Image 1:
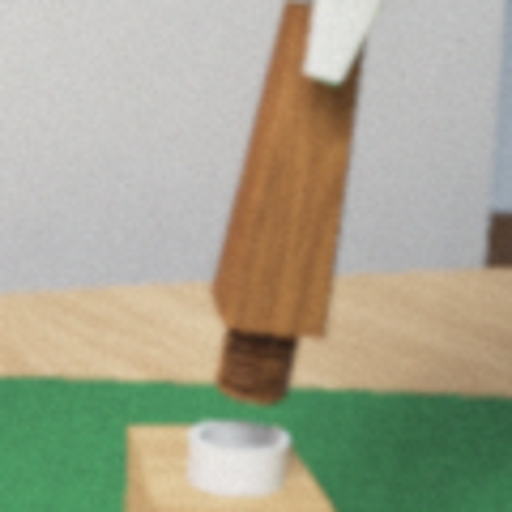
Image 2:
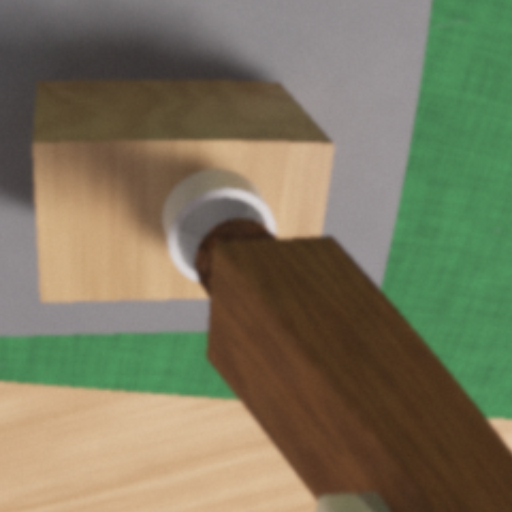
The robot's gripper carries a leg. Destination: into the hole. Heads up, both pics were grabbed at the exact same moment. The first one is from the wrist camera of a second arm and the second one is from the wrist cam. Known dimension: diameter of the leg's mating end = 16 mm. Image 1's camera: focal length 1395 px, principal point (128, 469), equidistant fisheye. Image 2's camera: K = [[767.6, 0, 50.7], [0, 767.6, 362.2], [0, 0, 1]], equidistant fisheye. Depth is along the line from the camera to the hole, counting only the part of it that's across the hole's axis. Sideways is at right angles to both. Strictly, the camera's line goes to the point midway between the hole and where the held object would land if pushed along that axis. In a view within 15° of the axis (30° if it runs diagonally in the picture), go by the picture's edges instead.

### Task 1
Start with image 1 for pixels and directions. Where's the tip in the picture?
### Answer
(251, 389)
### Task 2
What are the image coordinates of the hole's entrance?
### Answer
(239, 436)
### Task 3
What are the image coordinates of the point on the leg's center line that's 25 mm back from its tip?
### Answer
(274, 275)
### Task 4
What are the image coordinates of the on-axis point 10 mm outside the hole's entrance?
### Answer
(242, 390)
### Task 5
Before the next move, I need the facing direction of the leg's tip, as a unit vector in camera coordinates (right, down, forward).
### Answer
[-0.15, 0.88, 0.45]
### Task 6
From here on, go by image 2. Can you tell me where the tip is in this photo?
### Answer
(234, 257)
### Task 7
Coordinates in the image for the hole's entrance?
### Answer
(223, 238)
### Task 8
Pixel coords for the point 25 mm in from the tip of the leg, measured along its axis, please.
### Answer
(292, 324)
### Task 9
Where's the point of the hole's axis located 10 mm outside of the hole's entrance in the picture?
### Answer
(233, 265)
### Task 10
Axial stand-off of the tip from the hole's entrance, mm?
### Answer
10.2 mm
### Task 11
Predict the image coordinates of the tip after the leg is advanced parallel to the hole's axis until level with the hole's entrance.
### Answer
(223, 230)
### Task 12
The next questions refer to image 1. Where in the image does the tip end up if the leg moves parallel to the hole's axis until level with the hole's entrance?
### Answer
(248, 436)
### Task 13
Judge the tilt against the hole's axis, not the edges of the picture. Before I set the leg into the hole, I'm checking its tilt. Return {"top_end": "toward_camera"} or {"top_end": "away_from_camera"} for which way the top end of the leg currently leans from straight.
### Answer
{"top_end": "toward_camera"}
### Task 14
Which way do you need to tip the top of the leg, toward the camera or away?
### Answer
away
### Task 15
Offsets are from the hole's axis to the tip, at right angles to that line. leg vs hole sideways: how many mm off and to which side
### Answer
1.8 mm, right
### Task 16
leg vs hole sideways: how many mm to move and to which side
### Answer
1.8 mm, left
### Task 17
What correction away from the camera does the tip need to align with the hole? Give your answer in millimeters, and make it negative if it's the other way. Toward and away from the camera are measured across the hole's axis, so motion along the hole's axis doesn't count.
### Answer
-0.3
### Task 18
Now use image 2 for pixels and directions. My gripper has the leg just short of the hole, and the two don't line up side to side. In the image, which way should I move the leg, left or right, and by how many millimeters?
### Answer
Left, 0.8 mm
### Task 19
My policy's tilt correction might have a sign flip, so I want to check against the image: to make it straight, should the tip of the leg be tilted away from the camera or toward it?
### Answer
The tip should be tilted toward the camera.
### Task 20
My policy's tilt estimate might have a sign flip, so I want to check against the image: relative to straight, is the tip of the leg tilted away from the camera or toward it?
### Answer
The tip is tilted away from the camera.
